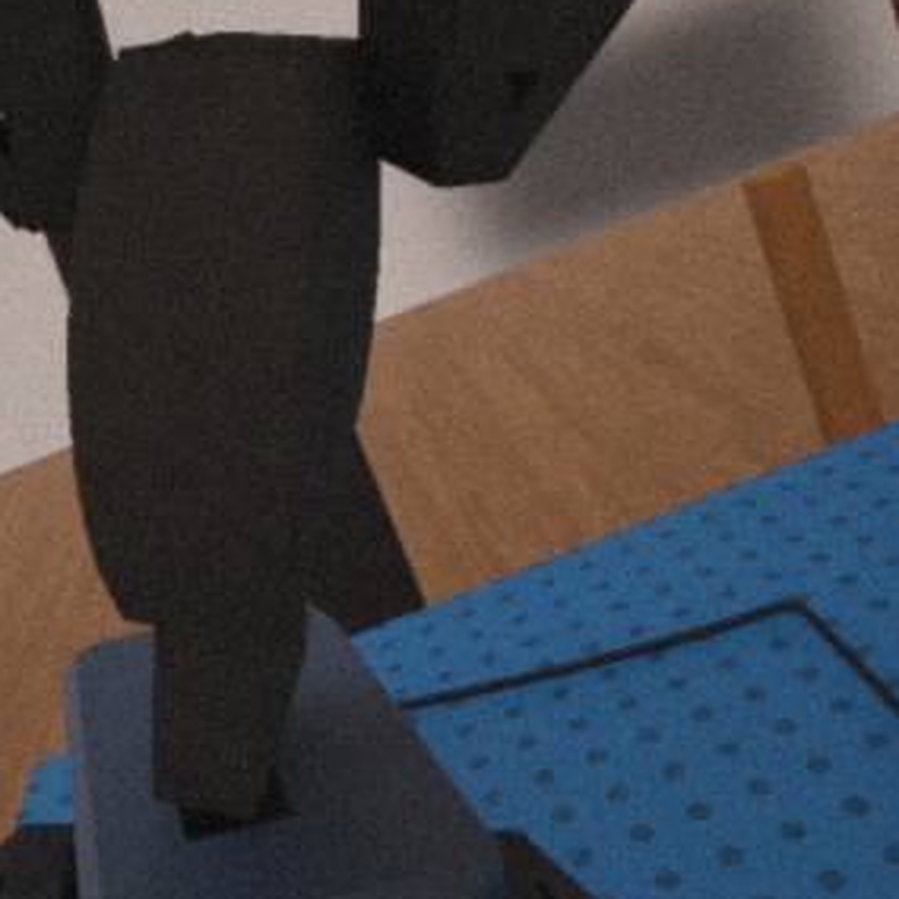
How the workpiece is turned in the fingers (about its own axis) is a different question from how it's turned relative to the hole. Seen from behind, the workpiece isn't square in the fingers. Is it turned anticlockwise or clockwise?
clockwise

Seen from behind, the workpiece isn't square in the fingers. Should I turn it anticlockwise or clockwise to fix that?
anticlockwise

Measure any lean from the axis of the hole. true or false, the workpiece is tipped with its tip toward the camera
false

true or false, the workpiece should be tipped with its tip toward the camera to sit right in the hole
true

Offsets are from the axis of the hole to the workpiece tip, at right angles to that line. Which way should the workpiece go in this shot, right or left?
It should go left.

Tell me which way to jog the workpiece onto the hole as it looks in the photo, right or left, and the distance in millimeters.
Left, 1.8 millimeters

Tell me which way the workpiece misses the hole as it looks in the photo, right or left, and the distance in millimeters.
Right, 1.8 millimeters

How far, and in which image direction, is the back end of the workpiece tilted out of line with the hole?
6° to the right

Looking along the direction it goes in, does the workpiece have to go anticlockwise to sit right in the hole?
Yes

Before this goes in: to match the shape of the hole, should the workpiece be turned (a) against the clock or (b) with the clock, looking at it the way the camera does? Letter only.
a
